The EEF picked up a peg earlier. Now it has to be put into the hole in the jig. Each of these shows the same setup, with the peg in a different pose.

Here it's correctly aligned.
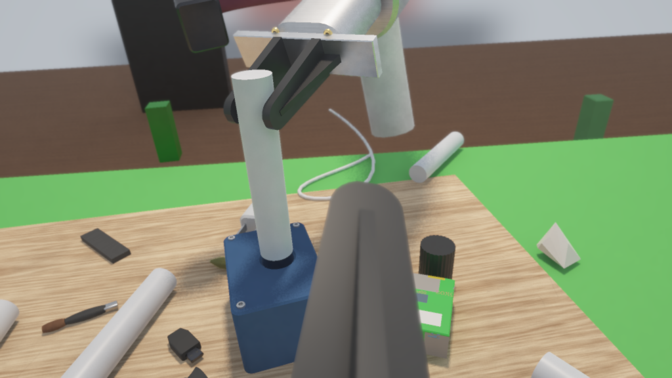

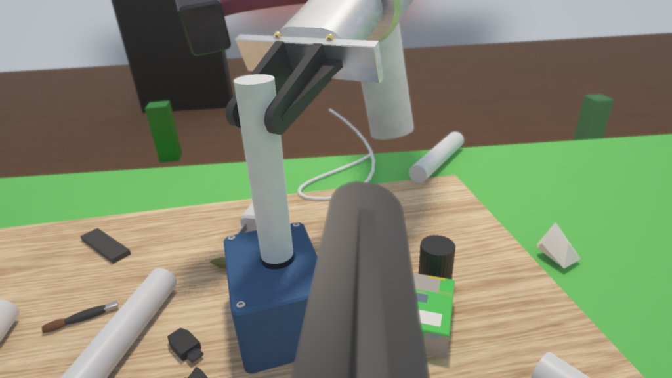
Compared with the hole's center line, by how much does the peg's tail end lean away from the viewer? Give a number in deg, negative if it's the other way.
-0.1
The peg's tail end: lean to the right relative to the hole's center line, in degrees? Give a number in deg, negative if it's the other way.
0.5
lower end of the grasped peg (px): (277, 253)
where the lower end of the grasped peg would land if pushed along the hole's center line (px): (277, 257)

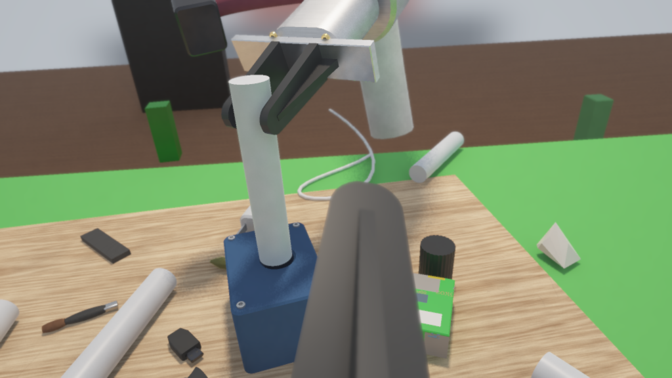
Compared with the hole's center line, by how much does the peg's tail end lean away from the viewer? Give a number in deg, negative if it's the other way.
1.1
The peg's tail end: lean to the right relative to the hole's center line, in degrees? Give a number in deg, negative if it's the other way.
-0.3
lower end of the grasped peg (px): (275, 255)
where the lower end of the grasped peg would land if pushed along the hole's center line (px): (276, 259)
